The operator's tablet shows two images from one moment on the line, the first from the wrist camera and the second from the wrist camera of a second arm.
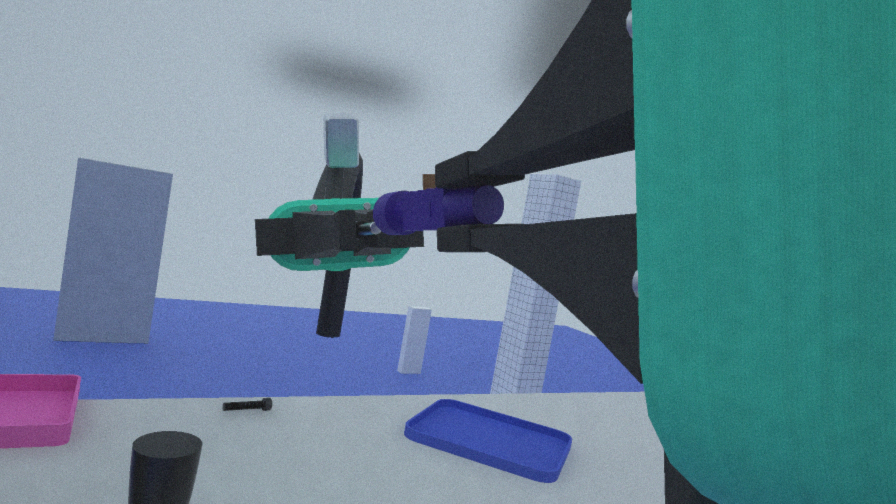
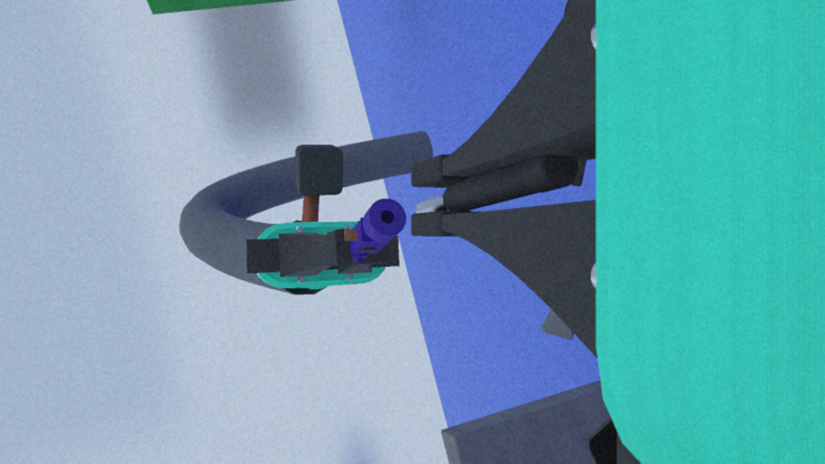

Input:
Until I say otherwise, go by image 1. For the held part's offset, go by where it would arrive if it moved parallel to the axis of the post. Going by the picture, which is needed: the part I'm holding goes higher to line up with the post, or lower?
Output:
lower

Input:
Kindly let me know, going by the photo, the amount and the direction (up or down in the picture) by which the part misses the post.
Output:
Up, 5 mm

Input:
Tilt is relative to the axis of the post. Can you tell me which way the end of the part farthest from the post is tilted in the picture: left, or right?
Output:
Right
